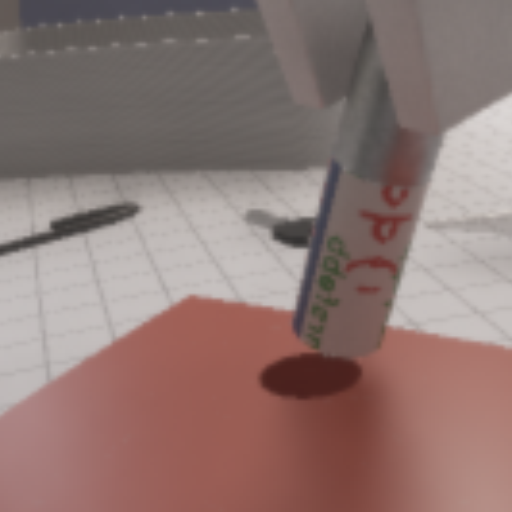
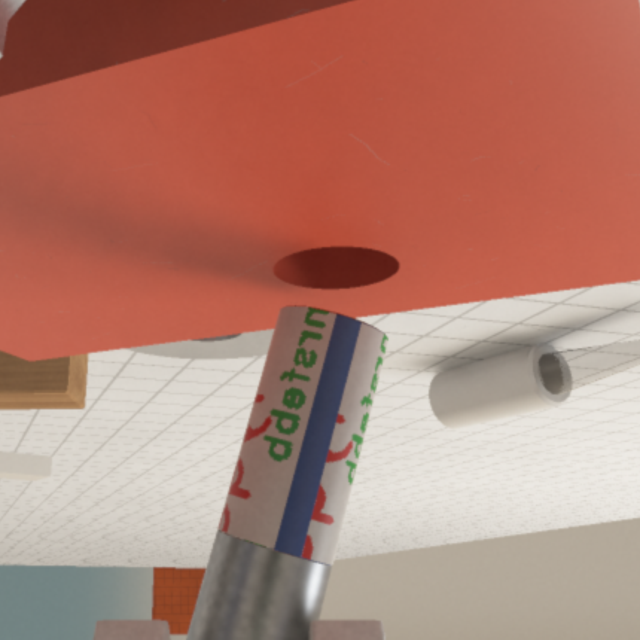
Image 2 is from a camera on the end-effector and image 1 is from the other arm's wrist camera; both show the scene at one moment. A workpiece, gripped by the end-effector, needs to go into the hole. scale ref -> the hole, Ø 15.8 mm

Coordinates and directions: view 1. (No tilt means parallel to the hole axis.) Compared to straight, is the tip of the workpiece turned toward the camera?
No

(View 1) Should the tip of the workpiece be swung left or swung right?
It should be swung right.

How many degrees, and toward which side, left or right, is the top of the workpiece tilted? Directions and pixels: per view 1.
14 degrees, right

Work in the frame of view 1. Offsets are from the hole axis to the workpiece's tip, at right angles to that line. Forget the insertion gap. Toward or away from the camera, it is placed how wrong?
Too far away from the camera

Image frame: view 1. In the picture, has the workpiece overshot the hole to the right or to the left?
It has overshot to the right.
